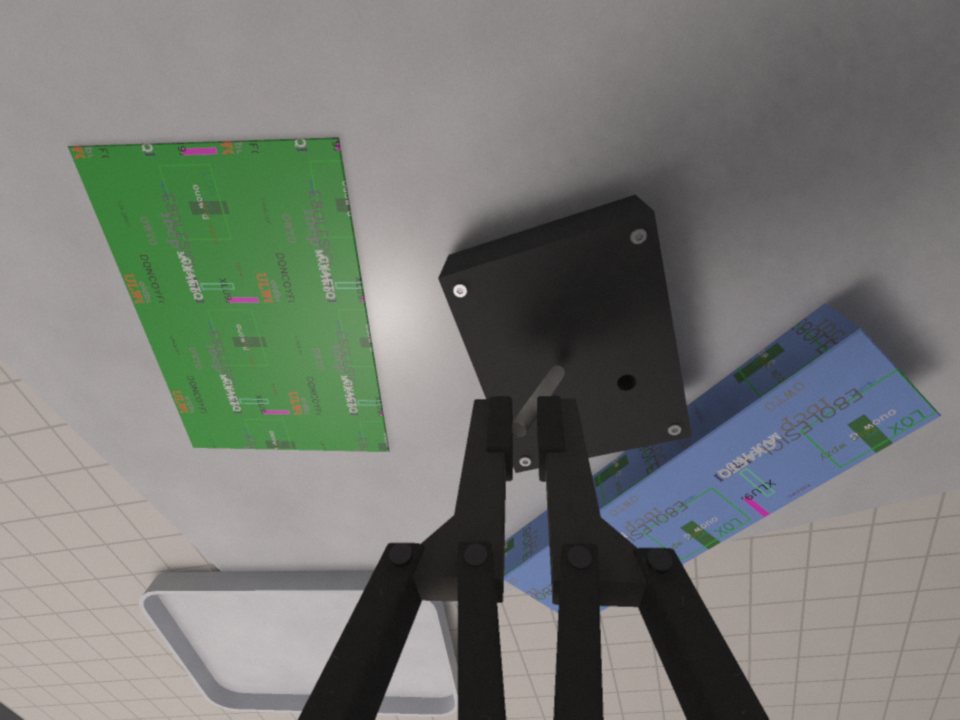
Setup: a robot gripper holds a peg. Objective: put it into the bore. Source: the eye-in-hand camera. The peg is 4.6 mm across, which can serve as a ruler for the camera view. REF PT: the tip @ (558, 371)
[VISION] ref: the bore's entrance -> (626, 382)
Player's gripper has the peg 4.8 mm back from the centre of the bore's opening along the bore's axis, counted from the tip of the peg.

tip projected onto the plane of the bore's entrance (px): (557, 364)
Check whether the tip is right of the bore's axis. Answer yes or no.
no
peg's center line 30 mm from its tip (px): (524, 419)
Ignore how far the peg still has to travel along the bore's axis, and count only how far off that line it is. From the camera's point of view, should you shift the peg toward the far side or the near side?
The far side
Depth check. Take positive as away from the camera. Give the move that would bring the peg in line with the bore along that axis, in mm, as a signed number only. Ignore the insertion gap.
+13
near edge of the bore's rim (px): (624, 374)
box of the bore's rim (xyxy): [616, 374, 636, 390]
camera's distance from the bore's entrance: 16.7 cm
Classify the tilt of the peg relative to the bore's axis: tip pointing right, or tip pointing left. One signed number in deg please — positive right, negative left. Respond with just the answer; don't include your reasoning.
20.0
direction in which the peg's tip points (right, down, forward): [0.43, -0.42, 0.80]
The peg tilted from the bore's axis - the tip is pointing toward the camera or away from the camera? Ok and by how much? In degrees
away, 8.5°
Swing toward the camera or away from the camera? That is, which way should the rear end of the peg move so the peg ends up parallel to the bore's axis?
away
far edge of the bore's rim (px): (628, 390)
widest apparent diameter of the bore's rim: 20 px
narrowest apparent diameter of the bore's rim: 16 px
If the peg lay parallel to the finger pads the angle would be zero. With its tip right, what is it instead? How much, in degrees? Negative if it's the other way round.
21.5
